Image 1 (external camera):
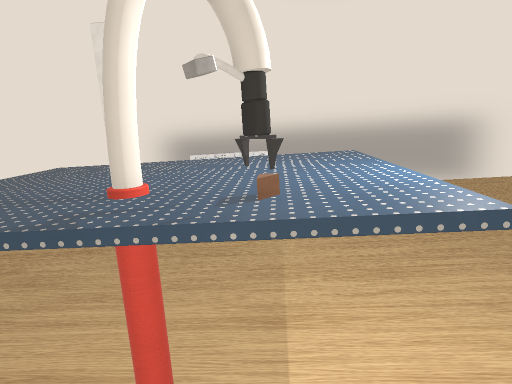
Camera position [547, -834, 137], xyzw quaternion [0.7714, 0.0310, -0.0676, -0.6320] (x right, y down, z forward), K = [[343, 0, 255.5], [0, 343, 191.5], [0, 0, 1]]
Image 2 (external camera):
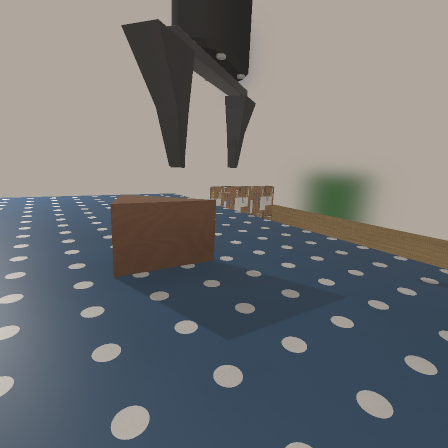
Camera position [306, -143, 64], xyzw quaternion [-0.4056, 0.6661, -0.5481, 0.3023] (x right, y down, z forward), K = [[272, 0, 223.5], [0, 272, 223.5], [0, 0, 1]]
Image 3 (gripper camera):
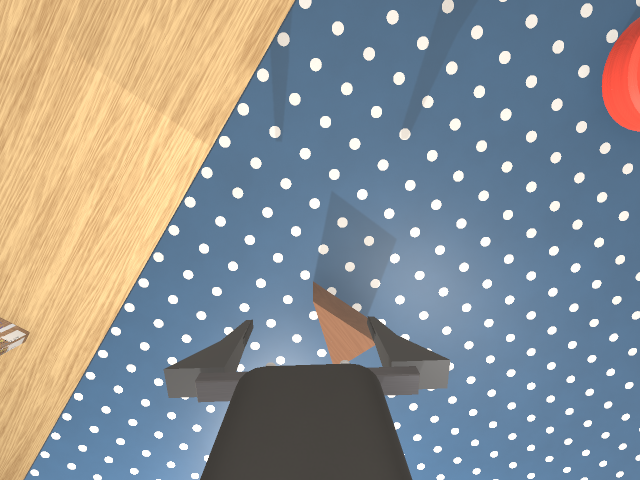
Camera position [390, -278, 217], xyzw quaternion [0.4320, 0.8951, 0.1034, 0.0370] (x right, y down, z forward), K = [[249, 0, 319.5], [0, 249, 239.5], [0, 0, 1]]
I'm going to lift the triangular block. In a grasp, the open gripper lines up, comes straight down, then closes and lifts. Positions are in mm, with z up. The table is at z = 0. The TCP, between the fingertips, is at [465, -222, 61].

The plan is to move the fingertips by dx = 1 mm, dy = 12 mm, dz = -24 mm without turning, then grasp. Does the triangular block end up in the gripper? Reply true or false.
true

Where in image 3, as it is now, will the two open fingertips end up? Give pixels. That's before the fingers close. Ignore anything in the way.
[271, 316] and [370, 313]

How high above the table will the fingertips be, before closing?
37 mm
